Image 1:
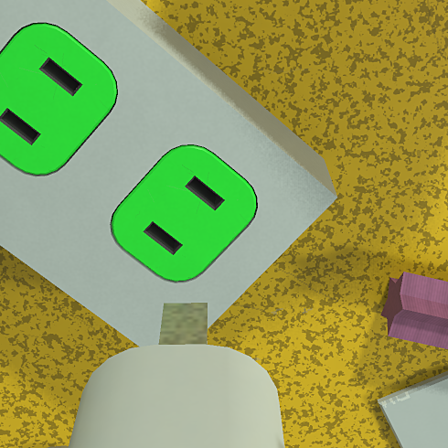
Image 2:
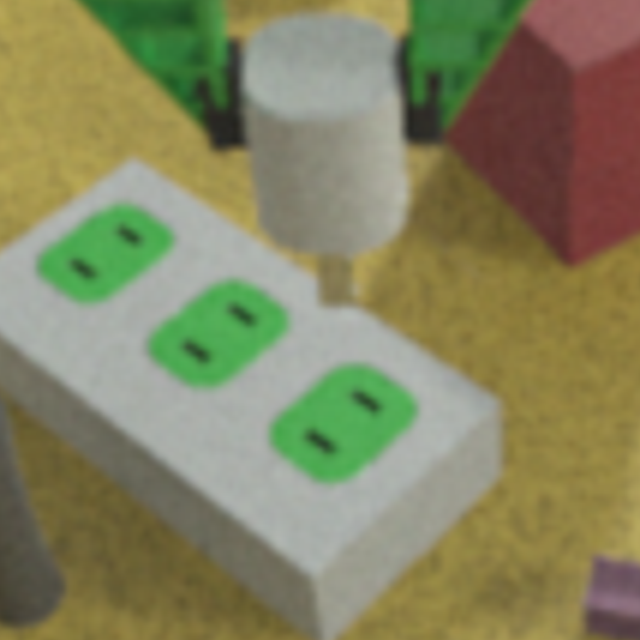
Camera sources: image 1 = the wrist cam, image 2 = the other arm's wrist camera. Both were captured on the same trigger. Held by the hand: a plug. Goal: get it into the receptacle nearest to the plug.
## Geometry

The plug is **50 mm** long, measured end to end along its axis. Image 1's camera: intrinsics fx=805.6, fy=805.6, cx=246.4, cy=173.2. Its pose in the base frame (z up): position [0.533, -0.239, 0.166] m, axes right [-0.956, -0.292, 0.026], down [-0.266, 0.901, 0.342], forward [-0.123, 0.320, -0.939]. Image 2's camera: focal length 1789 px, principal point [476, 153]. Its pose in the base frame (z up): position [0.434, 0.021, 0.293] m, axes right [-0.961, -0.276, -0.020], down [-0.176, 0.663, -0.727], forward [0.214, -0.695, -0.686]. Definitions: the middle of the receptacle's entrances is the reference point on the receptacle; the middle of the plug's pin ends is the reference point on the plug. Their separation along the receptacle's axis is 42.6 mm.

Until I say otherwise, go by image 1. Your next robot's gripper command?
Twist the plug 41° clockwise, as seen from its rear end. Move the plug 2.7 mm left and 2.1 mm closer to the camera. Then guide it straight in.
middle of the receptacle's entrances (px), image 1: [183, 216]
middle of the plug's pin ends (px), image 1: [186, 344]
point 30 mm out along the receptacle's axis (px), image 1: [174, 288]
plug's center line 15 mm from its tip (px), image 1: [182, 407]
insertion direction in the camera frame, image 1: [-0.03, -0.34, 0.94]
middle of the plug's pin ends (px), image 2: [339, 278]
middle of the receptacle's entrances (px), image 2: [343, 421]
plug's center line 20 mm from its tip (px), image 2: [331, 197]
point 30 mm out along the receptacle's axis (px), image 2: [331, 316]
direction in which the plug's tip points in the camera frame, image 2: [0.01, 0.72, 0.69]
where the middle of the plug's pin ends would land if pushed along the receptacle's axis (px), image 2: [355, 431]
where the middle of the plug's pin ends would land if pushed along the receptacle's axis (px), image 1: [196, 227]
